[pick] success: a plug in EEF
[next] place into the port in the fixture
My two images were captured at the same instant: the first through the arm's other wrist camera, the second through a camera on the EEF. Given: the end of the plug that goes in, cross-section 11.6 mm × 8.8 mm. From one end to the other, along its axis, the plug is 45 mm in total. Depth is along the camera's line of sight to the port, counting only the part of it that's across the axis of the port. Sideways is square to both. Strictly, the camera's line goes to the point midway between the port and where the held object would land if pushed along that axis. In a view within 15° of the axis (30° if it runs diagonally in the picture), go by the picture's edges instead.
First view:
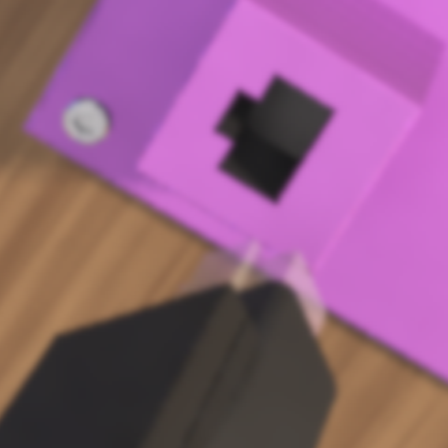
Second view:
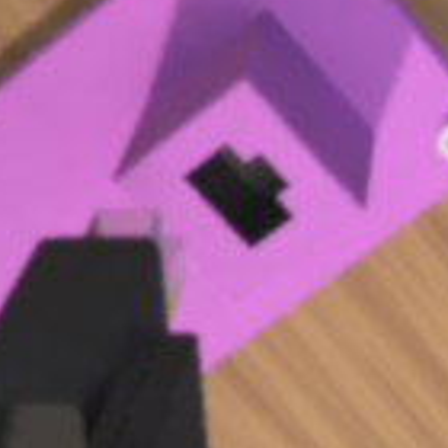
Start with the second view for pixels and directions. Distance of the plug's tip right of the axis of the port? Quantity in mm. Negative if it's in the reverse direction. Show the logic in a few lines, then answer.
Tip at (134, 256), port at (238, 197)
Gap along the axis ≈ 20.3 mm
Pushed straight in, it lands at (162, 182)
Its miss has a component of 76.7 px left
Scale that way ≈ 8.71 px/mm
Offset = 76.7 / 8.71 = 8.8 mm
Answer: -8.8
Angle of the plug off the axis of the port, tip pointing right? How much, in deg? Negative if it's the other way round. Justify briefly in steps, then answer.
Tip at (134, 256)
30 mm back along its center line: (75, 387)
If it were straight, that would be at (81, 394)
The difference has a component of 7.6 px left
At about 11.04 px/mm, that's 7.6 / 11.04 = 0.7 mm
Its back end leans asin(0.7 / 30) = 1° that way, so its tip points right
Answer: 1
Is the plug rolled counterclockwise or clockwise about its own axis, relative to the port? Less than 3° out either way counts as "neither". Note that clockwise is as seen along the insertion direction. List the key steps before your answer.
Across its tip, its midline runs from (92, 256) to (175, 256)
Matched to the port, that would run from (104, 279) to (164, 233)
So it's rolled about 38° clockwise
Answer: clockwise
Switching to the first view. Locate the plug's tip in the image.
(254, 297)
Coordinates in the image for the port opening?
(275, 139)
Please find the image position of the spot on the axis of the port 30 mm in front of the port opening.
(216, 243)
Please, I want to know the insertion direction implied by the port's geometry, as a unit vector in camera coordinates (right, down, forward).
[-0.03, -0.38, 0.92]
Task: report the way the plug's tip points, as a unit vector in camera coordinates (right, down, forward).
[-0.01, -0.40, 0.92]
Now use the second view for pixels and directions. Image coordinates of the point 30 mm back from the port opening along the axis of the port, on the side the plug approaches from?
(205, 312)
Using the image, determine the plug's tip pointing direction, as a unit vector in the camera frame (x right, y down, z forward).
[-0.02, -0.43, 0.90]
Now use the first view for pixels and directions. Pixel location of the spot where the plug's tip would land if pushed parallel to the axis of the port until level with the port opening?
(291, 223)
